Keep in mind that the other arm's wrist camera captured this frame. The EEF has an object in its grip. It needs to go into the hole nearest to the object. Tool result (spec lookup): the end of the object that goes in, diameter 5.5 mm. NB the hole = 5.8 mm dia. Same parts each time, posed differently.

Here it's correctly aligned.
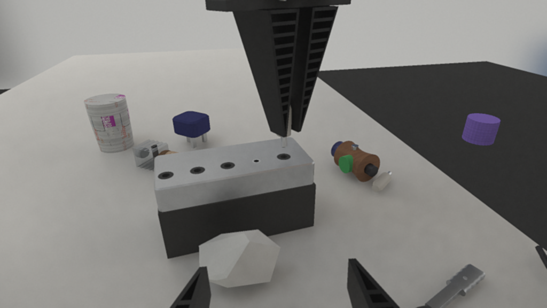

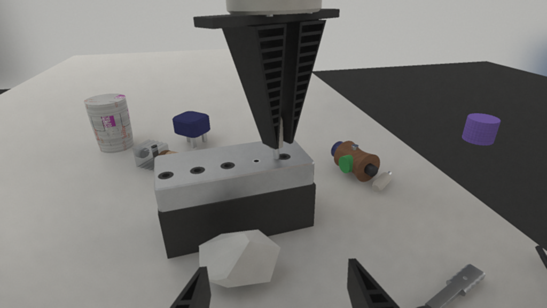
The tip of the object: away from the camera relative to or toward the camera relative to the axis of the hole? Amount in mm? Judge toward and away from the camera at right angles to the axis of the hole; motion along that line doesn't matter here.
Toward, 3.6 mm
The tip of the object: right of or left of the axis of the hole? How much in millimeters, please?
Left, 6.0 mm

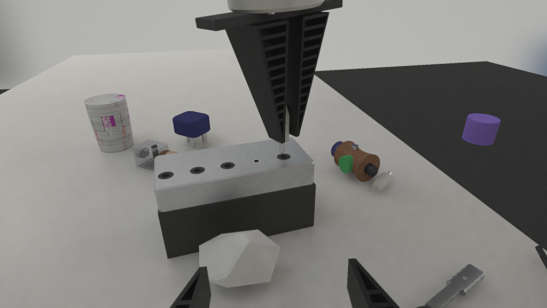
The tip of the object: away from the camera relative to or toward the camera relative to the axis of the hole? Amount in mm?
Away, 1.7 mm
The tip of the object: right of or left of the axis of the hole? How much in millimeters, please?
Left, 1.6 mm
